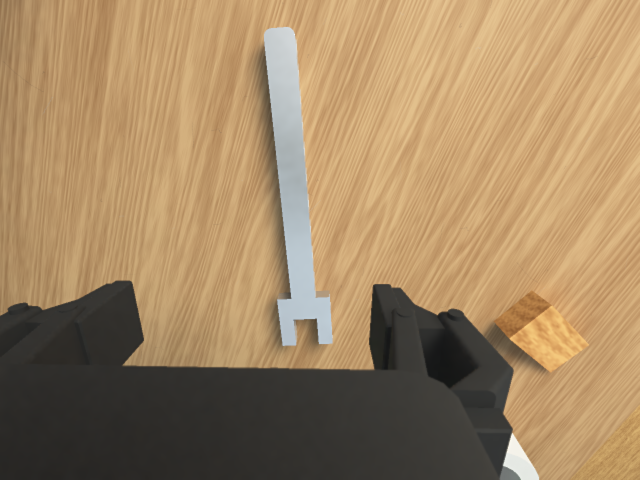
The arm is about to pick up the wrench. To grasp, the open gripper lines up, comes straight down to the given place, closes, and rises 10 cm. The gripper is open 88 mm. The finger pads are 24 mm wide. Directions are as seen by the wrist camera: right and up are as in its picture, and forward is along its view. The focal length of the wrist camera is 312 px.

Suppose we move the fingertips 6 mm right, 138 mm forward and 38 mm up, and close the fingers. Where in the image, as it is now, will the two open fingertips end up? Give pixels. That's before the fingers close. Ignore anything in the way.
(244, 226) and (351, 227)

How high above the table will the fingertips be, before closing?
15 mm

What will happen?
The fingers miss it, and close on air.

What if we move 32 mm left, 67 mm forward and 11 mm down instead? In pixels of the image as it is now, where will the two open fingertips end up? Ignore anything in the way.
(150, 304) and (298, 306)

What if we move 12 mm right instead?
(169, 311) and (401, 314)
